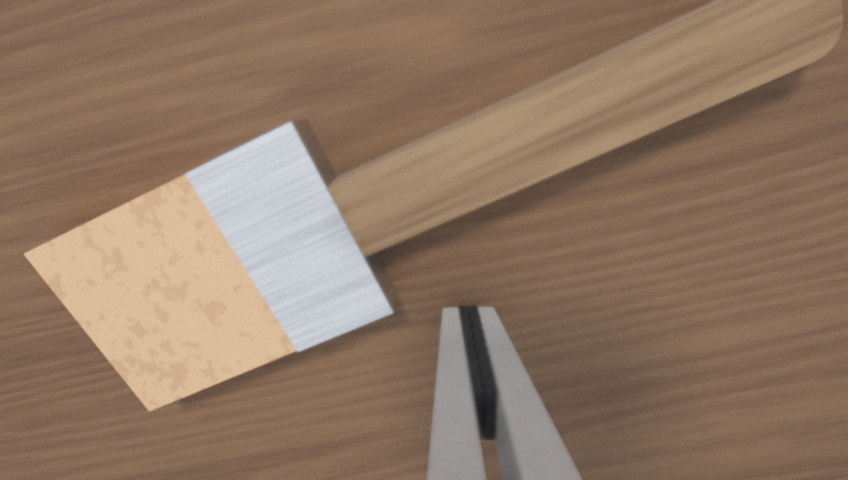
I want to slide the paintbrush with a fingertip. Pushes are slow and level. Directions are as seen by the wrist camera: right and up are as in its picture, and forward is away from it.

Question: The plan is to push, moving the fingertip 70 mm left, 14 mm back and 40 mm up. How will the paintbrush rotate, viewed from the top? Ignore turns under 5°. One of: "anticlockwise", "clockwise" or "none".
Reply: clockwise
